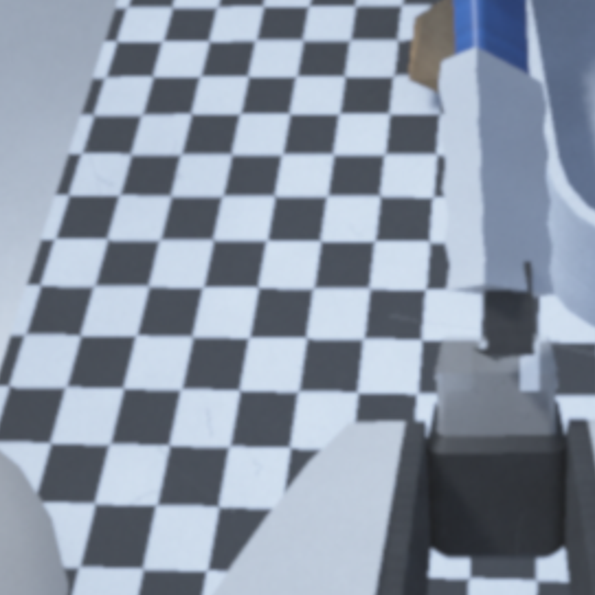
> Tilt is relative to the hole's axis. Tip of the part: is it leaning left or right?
Right.
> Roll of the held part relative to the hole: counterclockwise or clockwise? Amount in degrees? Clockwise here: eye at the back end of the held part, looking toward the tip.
38 degrees clockwise
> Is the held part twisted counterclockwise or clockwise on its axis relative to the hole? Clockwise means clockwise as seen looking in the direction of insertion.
Clockwise
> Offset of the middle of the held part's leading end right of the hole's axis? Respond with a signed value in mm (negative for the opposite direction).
1.0
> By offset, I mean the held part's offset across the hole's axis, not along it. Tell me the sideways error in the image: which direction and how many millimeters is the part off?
Right, 1.0 mm
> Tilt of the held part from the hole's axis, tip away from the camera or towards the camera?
Towards
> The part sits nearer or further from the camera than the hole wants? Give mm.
Nearer, 11.9 mm.
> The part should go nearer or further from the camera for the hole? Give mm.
Further, 11.9 mm.
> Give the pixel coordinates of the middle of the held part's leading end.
[505, 356]
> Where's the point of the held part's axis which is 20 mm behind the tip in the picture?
[497, 160]
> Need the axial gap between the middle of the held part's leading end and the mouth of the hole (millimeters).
3.4
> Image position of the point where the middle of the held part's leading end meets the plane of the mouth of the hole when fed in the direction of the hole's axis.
[505, 387]
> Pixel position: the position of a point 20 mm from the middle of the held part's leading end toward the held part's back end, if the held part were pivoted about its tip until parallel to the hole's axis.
[504, 150]
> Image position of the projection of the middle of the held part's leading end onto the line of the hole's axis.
[495, 325]
